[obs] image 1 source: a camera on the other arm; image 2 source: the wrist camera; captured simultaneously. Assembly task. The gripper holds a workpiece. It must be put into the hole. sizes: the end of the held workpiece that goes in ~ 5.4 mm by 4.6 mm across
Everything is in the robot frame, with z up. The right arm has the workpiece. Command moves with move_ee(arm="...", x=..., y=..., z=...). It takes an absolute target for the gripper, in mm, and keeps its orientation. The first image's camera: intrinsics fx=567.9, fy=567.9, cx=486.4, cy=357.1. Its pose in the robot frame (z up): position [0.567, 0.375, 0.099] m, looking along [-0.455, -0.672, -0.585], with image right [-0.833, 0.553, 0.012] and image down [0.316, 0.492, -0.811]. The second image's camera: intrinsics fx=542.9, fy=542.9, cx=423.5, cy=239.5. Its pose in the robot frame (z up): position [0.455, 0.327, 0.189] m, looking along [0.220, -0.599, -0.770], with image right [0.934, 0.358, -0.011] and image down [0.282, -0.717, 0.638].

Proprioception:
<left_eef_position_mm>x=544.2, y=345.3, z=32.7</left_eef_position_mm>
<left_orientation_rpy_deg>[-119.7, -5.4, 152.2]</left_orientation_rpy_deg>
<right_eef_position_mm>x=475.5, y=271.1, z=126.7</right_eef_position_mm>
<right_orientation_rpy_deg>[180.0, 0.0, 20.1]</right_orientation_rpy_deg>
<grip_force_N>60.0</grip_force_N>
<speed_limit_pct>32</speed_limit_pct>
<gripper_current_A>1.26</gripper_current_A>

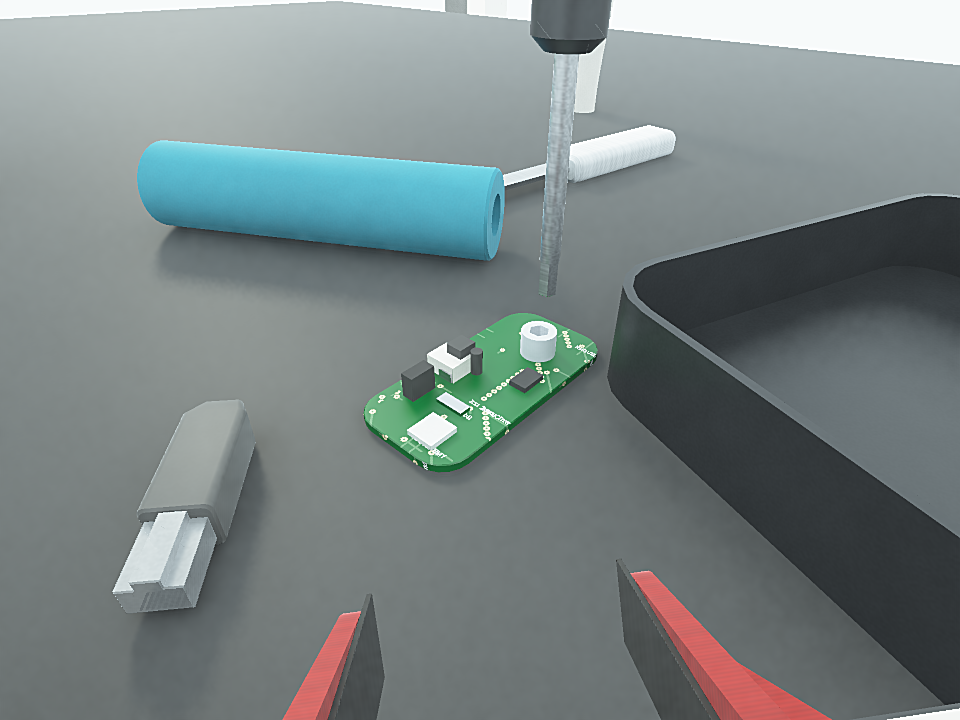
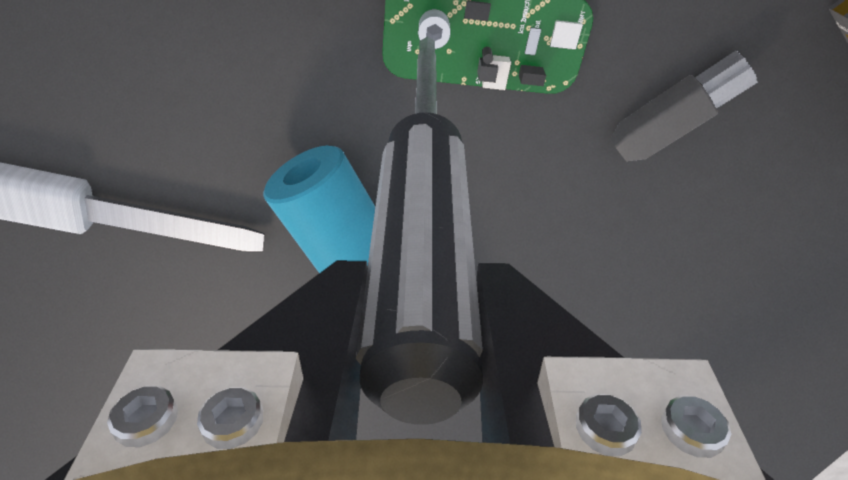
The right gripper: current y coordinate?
271.1
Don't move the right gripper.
move_ee(arm="right", x=475.5, y=271.1, z=126.7)
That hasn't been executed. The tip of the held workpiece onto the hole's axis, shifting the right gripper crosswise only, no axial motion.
move_ee(arm="right", x=477.7, y=271.7, z=126.7)
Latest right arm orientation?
[180.0, 0.0, 20.1]
